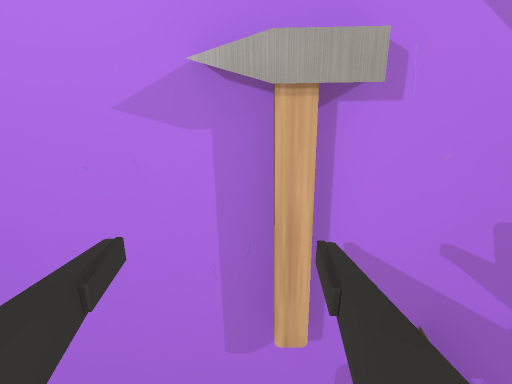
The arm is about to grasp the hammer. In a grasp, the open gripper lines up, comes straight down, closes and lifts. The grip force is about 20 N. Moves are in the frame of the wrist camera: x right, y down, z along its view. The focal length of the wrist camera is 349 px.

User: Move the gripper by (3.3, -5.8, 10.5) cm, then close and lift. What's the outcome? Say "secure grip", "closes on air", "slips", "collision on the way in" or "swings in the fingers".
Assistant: secure grip

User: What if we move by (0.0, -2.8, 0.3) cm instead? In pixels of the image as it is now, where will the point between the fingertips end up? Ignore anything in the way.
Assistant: (221, 146)

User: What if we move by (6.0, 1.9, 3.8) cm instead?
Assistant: (386, 282)
